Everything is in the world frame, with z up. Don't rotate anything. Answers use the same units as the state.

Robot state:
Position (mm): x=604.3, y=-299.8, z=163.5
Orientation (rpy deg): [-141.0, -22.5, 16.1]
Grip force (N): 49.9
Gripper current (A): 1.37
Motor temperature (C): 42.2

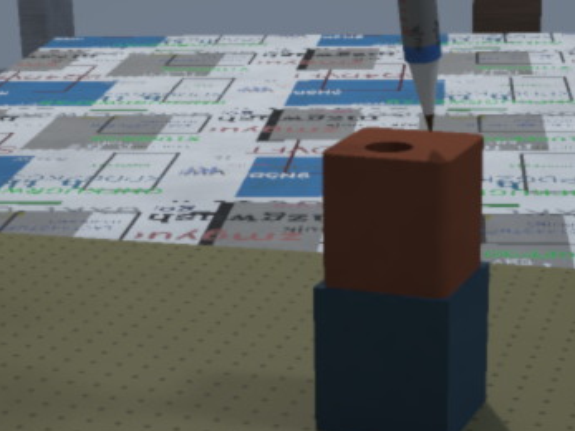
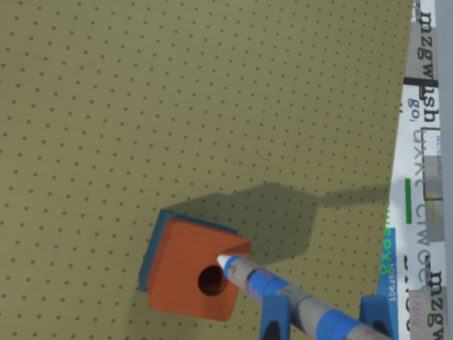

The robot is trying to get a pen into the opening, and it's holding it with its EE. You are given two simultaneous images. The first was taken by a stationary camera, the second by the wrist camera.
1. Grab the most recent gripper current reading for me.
1.37 A
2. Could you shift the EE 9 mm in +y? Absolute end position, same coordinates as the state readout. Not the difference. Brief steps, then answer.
Now at x=604.3, y=-299.8, z=163.5
Move by x=0.0, y=9.0, z=0.0
x: 604.3 + 0.0 = 604.3
y: -299.8 + 9.0 = -290.8
z: 163.5 + 0.0 = 163.5
Answer: x=604.3, y=-290.8, z=163.5
